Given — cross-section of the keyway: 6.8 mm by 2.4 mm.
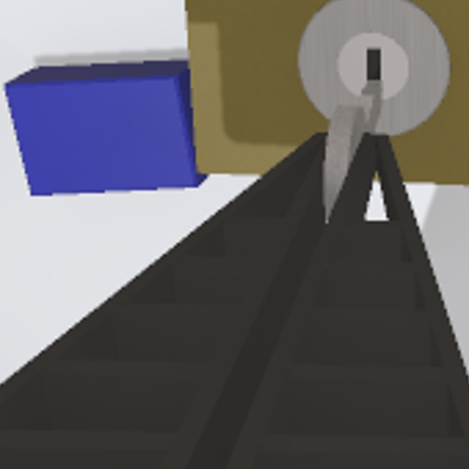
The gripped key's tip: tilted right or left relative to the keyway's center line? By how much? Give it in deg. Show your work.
Tip at (376, 85)
20 mm back along its center line: (358, 139)
If it were straight, that would be at (353, 123)
The difference has a component of 3.5 px right
At about 6.81 px/mm, that's 3.5 / 6.81 = 0.5 mm
Its rear end leans asin(0.5 / 20) = 1° that way, so its tip points left
Final answer: left, 1°

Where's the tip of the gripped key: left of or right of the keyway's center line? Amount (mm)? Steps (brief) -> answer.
Tip at (376, 85), keyway at (373, 66)
Gap along the axis ≈ 12.0 mm
Pushed straight in, it lands at (387, 66)
Its miss has a component of 14.4 px right
Scale that way ≈ 5.7 px/mm
Offset = 14.4 / 5.7 = 2.5 mm
Final answer: right, 2.5 mm

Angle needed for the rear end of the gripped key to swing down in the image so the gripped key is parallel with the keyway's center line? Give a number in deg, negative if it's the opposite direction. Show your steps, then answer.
Tip at (376, 85)
20 mm back along its center line: (358, 139)
If it were straight, that would be at (353, 123)
The difference has a component of 16.8 px down in the image
At about 6.46 px/mm, that's 16.8 / 6.46 = 2.6 mm
Its rear end leans asin(2.6 / 20) = 7° that way, so its tip points up in the image
Final answer: -7

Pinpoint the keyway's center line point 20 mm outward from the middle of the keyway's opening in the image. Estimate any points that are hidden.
(351, 99)

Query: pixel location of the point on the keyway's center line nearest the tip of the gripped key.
(361, 85)
